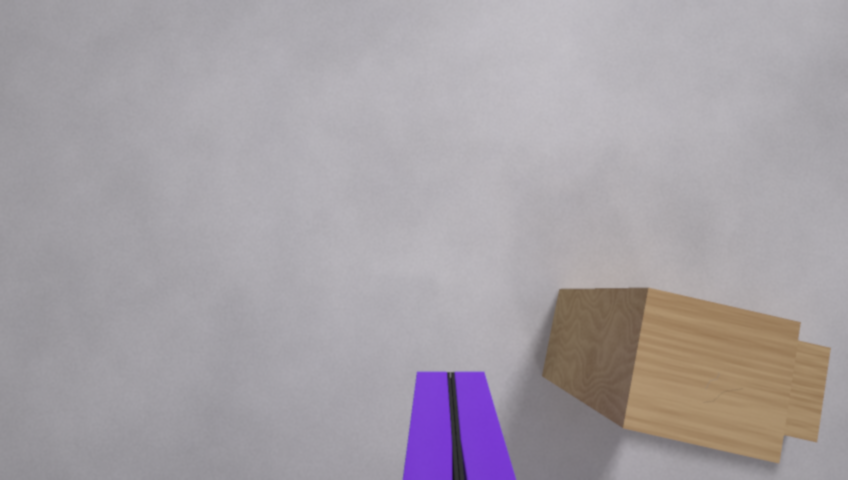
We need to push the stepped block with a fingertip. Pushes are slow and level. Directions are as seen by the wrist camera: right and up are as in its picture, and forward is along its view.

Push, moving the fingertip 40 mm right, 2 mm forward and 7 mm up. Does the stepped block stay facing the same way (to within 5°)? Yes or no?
Yes

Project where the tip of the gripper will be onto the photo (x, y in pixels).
[612, 364]
